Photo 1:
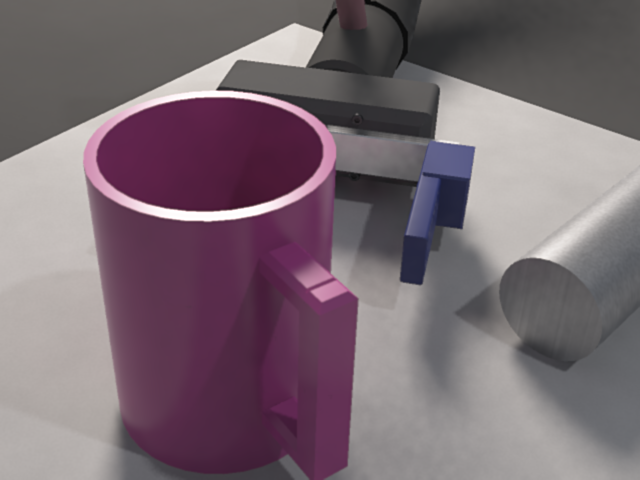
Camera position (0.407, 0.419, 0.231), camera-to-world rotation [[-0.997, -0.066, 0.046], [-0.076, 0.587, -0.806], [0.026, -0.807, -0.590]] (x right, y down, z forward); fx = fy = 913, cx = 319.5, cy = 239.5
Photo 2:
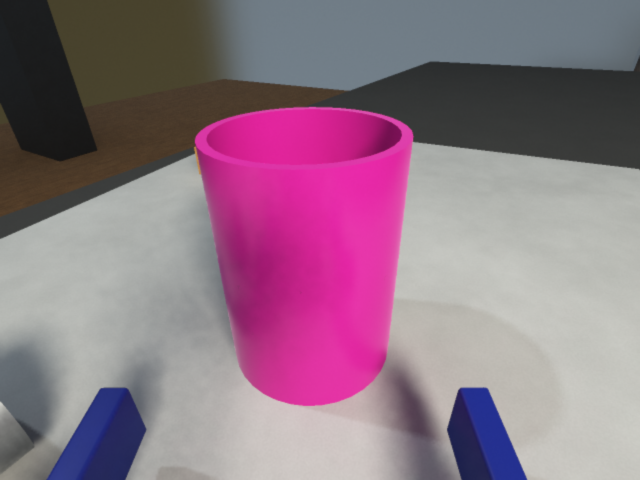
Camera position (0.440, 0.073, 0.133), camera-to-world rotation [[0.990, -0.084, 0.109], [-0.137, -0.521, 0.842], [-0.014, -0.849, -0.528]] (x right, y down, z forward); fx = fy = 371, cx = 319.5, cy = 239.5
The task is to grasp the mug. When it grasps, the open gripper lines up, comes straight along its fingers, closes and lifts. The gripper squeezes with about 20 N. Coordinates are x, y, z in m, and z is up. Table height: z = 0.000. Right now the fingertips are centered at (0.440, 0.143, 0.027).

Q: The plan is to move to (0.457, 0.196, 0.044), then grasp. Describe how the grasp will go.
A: It's held firmly, and lifts cleanly.
